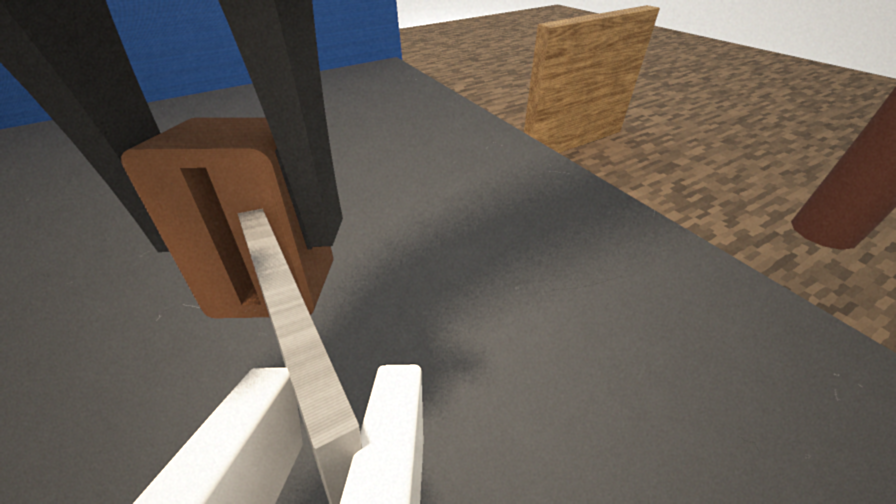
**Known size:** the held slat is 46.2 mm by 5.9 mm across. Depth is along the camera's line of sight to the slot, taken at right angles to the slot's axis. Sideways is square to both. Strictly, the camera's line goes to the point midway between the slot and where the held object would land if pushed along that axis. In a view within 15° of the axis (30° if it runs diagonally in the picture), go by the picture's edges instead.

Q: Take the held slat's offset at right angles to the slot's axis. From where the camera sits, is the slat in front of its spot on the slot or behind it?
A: behind
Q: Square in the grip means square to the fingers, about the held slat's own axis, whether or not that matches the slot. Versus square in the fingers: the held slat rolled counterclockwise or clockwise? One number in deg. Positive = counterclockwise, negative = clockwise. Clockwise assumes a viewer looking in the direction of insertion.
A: -3.2
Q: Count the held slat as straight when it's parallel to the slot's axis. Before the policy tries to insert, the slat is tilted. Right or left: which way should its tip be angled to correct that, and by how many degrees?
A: Right, 22.9 degrees
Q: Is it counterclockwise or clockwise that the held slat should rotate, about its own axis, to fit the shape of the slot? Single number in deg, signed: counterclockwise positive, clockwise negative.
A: 3.1
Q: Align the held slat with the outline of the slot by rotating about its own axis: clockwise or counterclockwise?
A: Counterclockwise
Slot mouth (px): [226, 245]
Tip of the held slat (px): [269, 279]
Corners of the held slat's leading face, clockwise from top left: [237, 213], [262, 208], [294, 330], [275, 337]
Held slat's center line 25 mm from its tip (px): [289, 333]
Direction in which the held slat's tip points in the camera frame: [-0.54, -0.49, 0.69]
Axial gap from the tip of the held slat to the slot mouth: 2.1 mm
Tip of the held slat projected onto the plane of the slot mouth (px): [272, 275]
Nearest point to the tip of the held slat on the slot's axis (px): [222, 249]
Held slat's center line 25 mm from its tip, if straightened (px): [231, 345]
